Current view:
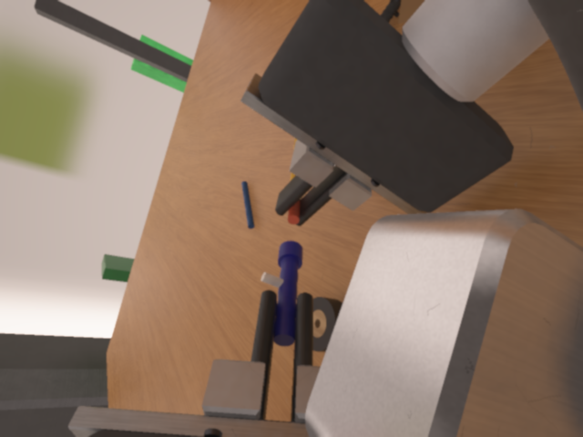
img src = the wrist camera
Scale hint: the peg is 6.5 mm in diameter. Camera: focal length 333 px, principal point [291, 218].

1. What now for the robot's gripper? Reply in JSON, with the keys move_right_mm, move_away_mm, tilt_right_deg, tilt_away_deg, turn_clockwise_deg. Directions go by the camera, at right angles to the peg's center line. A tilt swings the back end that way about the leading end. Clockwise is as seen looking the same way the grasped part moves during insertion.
{"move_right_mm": 0.0, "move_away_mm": 0.0, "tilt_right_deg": 0, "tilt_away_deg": 0, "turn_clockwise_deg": 0}
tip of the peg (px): [293, 220]
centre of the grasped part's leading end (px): [291, 249]
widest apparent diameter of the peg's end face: 12 px
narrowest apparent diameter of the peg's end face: 9 px
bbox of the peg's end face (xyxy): [287, 215, 299, 224]
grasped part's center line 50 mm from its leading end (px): [284, 338]
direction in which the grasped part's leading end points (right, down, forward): [0.05, -0.60, 0.79]
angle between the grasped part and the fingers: 0°
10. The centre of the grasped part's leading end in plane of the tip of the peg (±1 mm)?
no
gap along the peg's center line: 23.9 mm
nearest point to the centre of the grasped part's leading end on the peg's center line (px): [291, 249]
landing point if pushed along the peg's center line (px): [293, 220]
